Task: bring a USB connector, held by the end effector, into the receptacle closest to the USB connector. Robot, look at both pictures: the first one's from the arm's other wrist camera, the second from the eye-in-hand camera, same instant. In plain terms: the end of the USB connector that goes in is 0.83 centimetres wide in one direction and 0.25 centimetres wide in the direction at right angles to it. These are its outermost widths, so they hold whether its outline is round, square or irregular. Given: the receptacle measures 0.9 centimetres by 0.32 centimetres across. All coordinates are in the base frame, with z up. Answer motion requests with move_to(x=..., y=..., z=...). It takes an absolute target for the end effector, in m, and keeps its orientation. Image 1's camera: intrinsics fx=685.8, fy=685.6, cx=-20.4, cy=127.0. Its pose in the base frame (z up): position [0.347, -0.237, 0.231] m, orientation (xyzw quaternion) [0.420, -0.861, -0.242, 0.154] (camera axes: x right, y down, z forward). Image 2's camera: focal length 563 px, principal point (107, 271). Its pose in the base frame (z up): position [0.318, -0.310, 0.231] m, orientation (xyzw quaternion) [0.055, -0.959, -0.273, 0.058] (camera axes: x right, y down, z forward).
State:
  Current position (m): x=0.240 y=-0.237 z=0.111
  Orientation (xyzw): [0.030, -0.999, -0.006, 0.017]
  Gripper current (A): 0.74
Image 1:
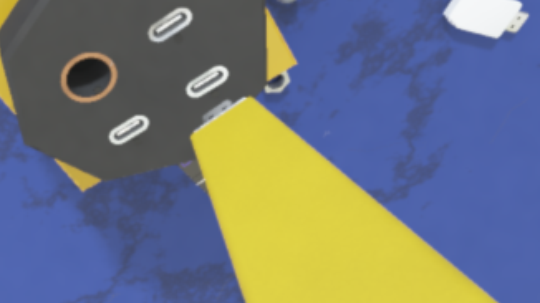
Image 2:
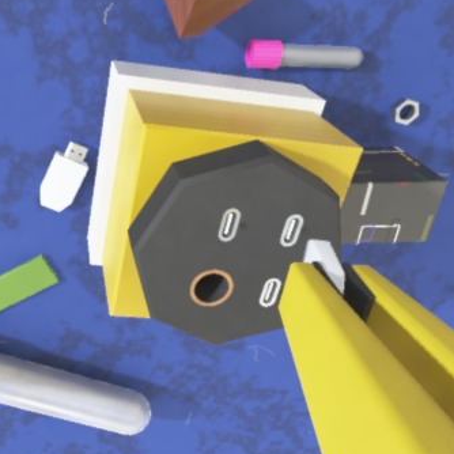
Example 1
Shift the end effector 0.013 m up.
move_to(x=0.240, y=-0.237, z=0.124)
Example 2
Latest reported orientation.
[0.030, -0.999, -0.006, 0.017]
